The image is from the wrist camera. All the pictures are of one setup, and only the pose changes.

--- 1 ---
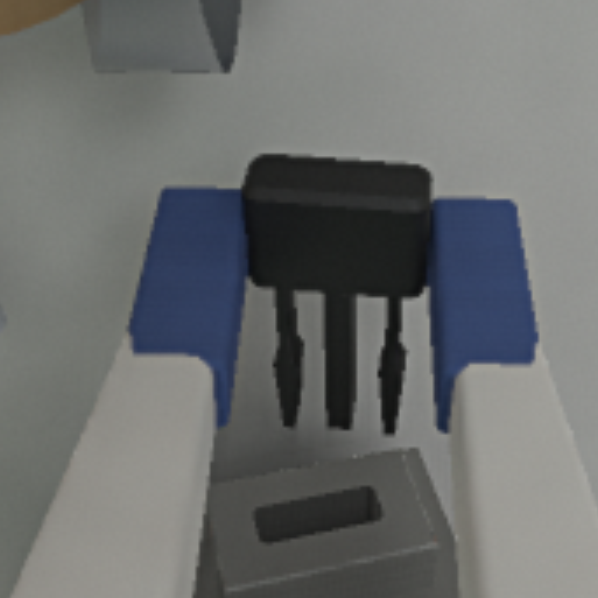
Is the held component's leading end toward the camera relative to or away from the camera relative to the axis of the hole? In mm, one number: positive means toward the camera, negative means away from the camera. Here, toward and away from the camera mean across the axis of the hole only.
-3.6
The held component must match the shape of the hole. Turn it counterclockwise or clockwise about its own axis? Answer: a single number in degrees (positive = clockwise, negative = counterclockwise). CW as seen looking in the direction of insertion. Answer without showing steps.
-22
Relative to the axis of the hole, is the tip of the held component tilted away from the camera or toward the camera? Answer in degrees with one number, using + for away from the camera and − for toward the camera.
+2
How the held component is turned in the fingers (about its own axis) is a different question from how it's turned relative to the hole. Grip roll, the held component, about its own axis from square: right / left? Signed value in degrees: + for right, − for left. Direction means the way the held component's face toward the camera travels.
-6
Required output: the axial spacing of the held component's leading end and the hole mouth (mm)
15.7

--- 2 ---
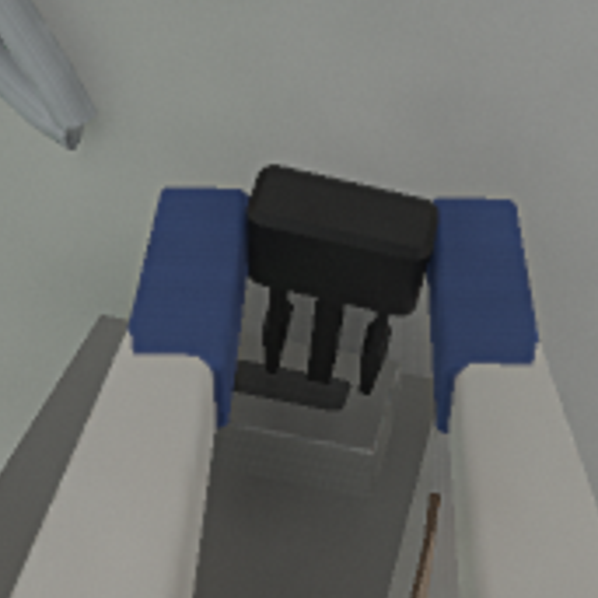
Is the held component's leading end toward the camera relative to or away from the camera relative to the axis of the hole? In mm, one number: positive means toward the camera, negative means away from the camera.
+1.0
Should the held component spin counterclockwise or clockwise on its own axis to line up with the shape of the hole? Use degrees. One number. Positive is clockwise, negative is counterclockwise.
+3
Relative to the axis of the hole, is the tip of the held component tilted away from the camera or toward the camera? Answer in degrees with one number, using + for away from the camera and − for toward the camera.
+19
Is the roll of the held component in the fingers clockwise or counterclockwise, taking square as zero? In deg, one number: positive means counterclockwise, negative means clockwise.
-11
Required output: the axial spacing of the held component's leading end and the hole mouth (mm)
4.4

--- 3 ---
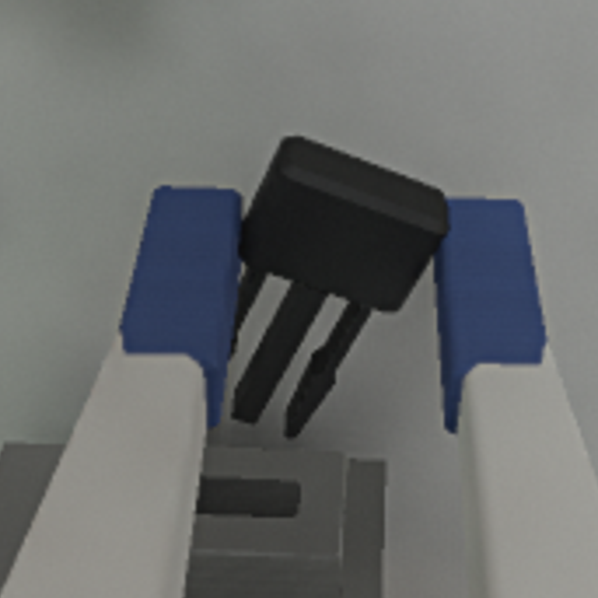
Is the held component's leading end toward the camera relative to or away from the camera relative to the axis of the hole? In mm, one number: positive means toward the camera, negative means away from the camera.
-5.1
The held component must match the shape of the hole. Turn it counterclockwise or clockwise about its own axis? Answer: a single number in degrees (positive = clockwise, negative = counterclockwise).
+2
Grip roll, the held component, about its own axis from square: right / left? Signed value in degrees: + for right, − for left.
0
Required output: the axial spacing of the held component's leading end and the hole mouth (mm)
10.7

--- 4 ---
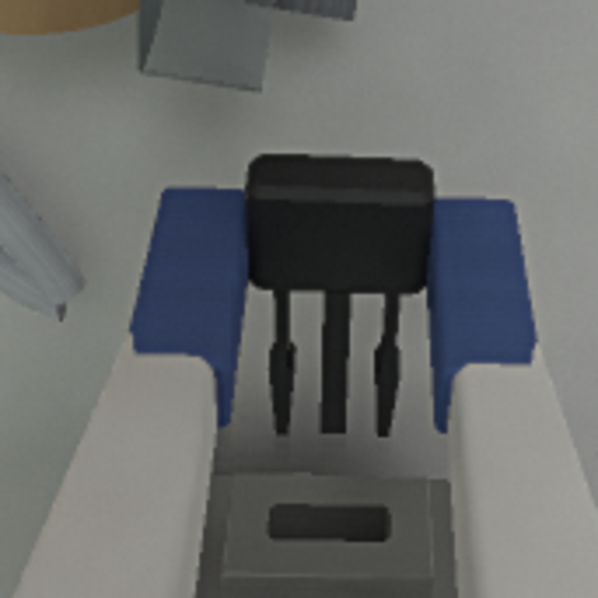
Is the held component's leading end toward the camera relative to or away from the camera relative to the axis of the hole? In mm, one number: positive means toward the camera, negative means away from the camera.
0.0
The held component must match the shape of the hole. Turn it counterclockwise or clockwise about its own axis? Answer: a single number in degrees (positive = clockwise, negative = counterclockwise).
0
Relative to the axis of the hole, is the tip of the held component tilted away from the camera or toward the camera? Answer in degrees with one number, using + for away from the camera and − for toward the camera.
0
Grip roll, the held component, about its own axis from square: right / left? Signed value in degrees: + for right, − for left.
0
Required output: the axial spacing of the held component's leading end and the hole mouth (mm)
21.1

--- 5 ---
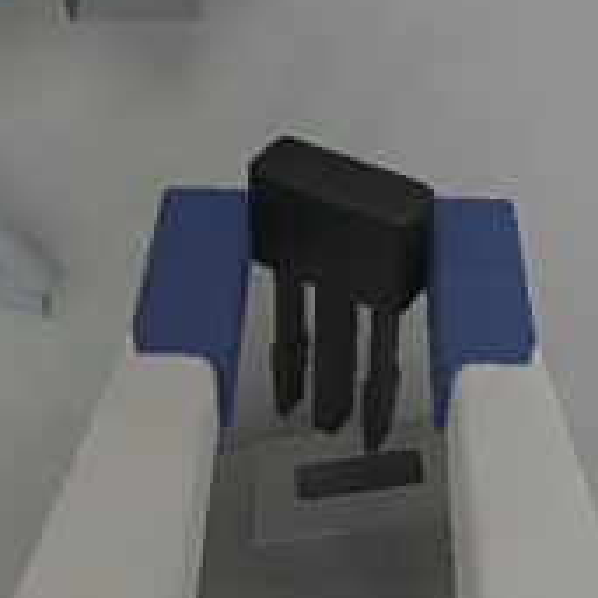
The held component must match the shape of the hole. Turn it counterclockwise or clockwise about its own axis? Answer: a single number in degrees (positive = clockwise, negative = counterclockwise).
-34
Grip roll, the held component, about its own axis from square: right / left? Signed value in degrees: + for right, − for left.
-28
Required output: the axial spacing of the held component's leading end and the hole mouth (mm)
10.9

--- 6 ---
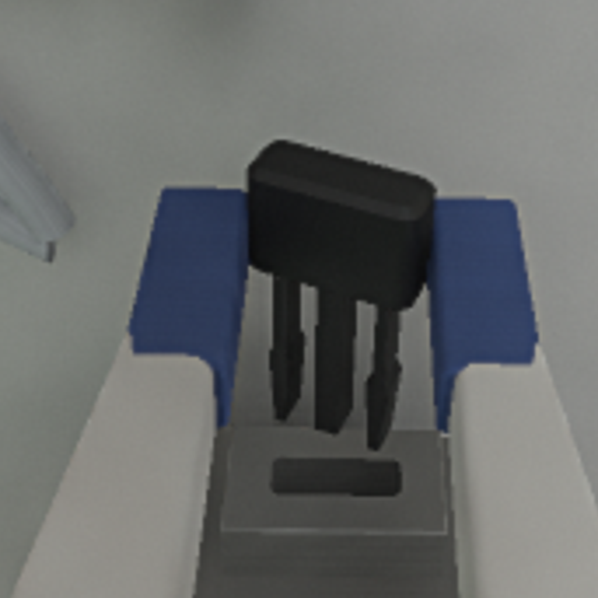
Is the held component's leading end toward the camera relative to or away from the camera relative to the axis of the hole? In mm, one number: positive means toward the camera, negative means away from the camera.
-2.2
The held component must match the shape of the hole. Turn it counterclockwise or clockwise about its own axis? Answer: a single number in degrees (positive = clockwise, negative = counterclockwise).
-22
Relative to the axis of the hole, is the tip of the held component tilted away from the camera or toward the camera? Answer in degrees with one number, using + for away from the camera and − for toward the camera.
0
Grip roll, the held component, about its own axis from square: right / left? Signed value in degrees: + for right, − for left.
-22
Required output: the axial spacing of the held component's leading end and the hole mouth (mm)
8.3
